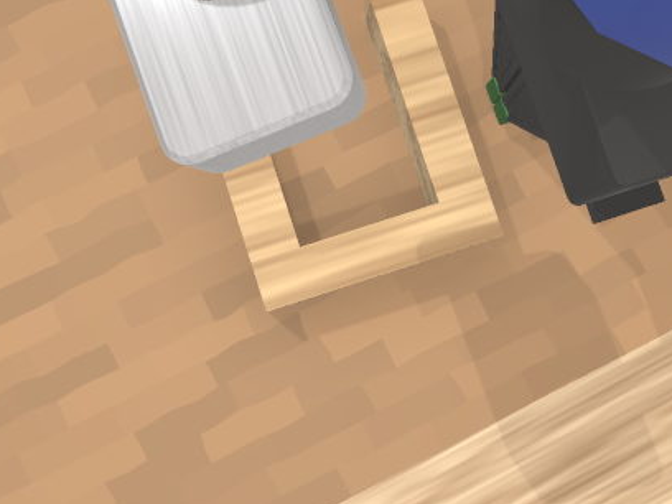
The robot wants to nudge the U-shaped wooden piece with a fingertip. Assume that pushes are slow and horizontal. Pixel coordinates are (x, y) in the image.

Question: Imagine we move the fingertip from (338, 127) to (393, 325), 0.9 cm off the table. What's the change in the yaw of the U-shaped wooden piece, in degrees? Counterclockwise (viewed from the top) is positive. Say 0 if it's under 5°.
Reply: 0

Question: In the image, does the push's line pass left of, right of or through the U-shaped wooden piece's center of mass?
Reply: Through it

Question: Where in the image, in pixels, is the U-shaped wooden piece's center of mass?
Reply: (348, 172)
